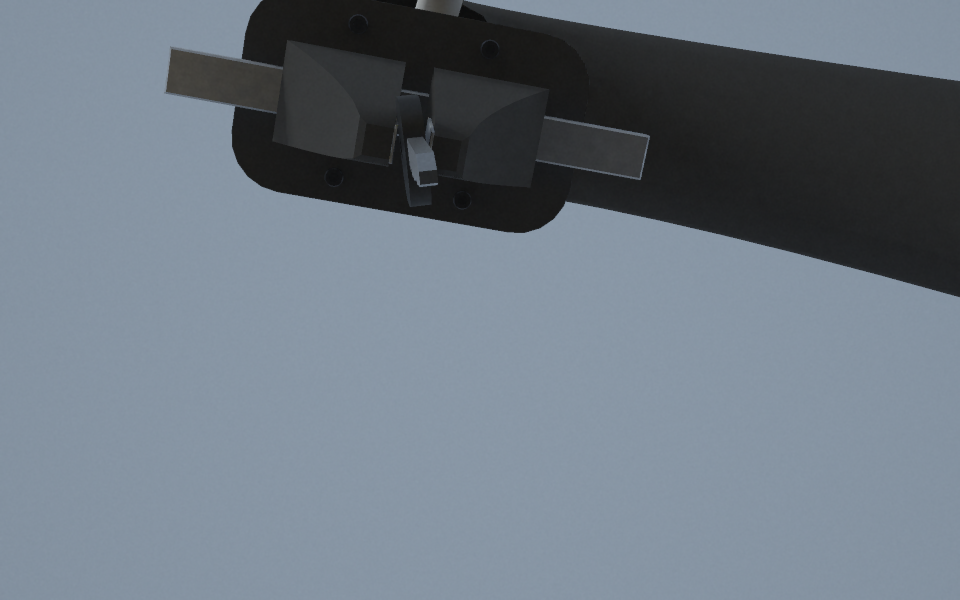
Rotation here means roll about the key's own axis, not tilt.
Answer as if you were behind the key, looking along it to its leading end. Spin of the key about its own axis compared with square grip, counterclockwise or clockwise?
clockwise

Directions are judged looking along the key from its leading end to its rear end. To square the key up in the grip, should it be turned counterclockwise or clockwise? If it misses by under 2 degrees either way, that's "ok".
clockwise

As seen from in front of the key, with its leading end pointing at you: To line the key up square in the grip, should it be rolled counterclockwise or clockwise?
clockwise
